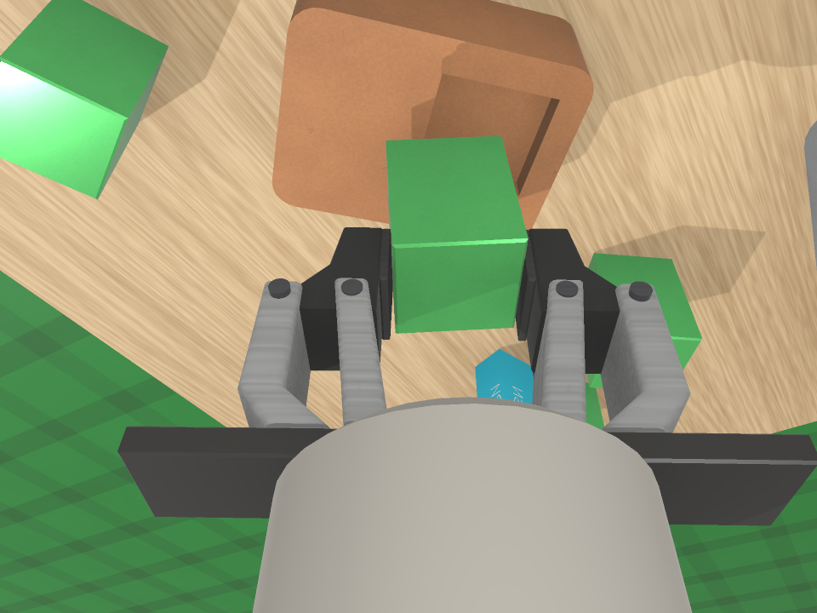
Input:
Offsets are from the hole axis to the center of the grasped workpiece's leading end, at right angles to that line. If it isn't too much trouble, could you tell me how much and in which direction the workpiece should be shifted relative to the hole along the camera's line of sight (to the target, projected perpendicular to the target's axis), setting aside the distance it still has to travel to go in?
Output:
8 mm toward the camera
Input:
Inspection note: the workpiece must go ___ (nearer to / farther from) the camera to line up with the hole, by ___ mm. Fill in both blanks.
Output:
Nearer to, 8 mm
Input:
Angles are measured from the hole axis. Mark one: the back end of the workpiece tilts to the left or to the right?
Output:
right
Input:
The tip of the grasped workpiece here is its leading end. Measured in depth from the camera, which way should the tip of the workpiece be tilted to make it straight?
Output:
Away from the camera
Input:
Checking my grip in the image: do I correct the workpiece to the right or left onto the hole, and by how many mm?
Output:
Right, 12 mm
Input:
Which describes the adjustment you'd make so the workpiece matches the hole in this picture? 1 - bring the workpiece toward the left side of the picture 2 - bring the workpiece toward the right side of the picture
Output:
2
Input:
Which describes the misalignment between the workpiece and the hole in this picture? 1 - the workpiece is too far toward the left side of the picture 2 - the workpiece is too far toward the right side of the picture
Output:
1
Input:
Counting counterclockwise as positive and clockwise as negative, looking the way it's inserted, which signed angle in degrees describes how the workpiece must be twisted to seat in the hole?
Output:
-13°
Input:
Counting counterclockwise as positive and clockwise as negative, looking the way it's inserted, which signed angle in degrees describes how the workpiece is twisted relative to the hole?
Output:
13°
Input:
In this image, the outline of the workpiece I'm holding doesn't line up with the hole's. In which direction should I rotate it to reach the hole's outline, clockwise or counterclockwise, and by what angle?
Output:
Clockwise, 13°.
